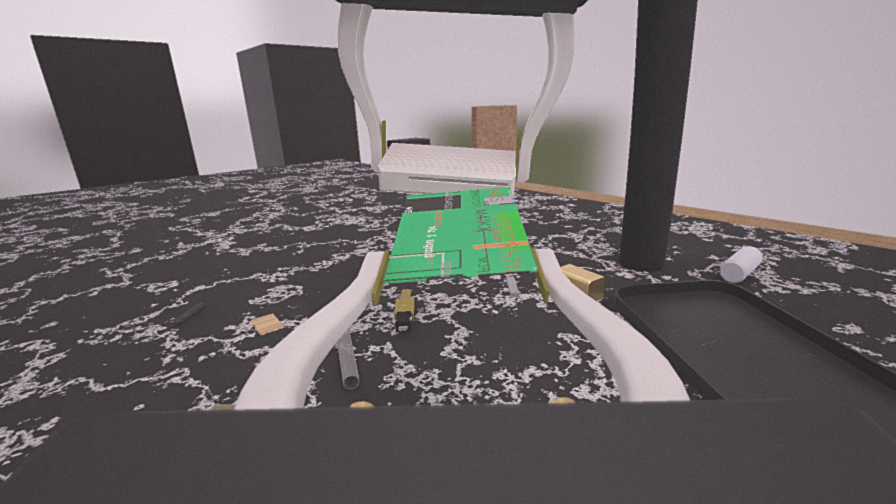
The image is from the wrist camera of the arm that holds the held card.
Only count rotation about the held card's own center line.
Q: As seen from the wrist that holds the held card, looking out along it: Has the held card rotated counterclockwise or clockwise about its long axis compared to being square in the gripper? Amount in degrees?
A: 4° counterclockwise
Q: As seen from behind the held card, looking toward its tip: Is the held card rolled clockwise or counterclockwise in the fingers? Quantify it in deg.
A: 4° counterclockwise
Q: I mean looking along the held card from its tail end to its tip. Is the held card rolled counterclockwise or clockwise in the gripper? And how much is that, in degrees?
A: 4° counterclockwise
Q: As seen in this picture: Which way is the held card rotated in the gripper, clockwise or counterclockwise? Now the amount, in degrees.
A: 4° counterclockwise
